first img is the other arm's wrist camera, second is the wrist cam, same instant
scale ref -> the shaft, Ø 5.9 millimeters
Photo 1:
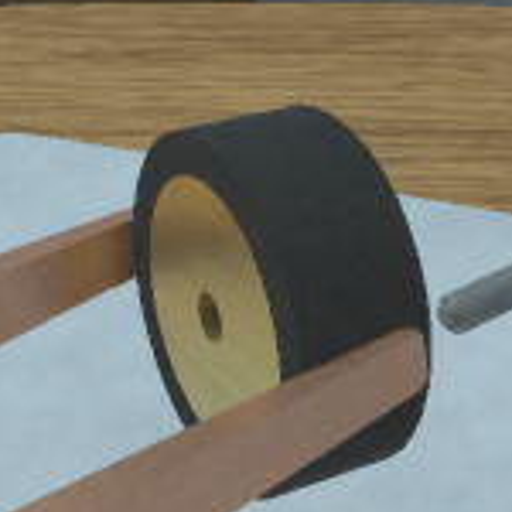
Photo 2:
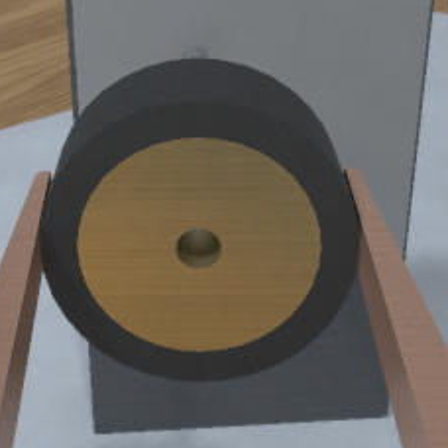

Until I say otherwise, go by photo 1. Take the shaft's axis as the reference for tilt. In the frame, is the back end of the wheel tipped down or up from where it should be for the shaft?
up

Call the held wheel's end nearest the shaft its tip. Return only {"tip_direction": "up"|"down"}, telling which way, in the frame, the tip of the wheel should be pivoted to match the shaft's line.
{"tip_direction": "up"}

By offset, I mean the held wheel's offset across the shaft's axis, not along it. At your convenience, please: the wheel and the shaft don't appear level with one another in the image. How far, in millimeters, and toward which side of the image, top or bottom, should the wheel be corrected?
Toward the bottom, 10.4 mm
